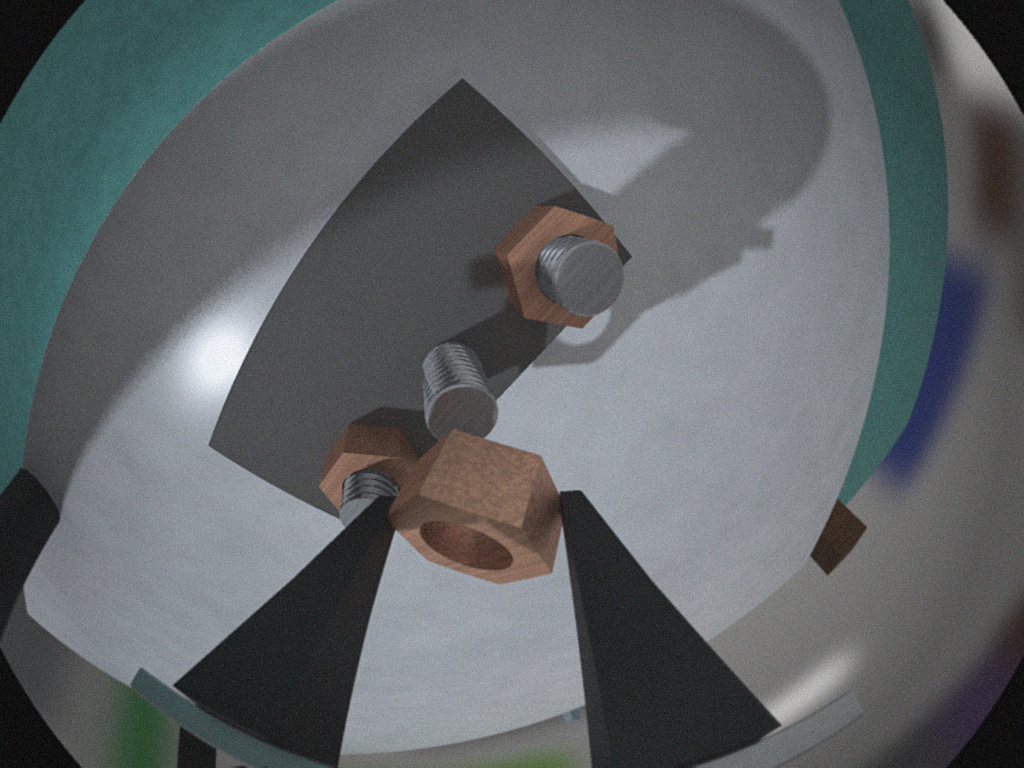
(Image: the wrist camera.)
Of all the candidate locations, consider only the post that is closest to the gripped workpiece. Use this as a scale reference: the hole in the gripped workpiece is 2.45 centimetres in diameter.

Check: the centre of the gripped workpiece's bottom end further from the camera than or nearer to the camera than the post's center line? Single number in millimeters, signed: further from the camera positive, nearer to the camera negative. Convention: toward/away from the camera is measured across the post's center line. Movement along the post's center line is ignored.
+9.6
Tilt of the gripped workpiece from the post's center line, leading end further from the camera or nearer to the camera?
nearer
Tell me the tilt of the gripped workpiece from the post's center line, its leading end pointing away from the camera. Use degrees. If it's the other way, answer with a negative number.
-6
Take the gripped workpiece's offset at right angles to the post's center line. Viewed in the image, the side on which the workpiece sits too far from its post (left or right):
Right
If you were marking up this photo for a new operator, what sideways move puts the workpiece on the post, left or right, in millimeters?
Left, 2.0 mm
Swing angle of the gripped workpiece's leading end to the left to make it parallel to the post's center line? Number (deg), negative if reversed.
+30
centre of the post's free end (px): (463, 417)
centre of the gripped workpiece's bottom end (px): (489, 485)
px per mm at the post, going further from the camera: 2.7
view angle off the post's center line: 33 degrees
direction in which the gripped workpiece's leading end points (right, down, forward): [0.25, -0.60, 0.76]
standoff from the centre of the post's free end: 22.1 mm
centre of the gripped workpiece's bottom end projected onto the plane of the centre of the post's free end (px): (475, 439)
